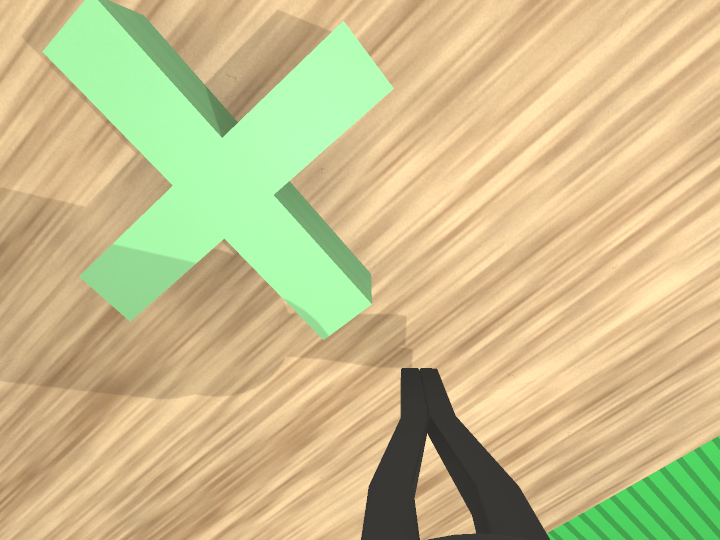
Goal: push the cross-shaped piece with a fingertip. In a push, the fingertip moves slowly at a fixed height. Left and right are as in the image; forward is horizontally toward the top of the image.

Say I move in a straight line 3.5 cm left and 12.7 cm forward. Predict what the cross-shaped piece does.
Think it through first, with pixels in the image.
The push goes from (418, 377) to (322, 23).
In the image, it goes mostly up.
The center of mass is at (236, 183).
The push's line passes right of the center of mass.
Pushing up, right of the center of mass, turns it counterclockwise.
Answer: It slides, and turns counterclockwise by about 50° (seen from above).

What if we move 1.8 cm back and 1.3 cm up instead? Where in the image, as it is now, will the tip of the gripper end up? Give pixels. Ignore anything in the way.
(420, 434)

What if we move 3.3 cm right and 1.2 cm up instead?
(509, 397)
